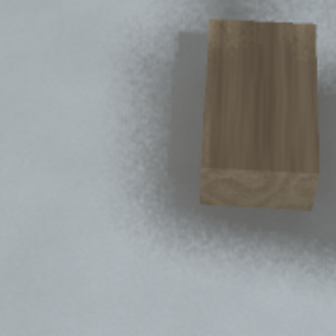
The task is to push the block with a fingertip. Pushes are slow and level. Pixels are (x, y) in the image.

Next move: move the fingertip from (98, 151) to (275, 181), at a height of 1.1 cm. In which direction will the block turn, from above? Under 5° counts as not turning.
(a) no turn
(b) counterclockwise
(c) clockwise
b
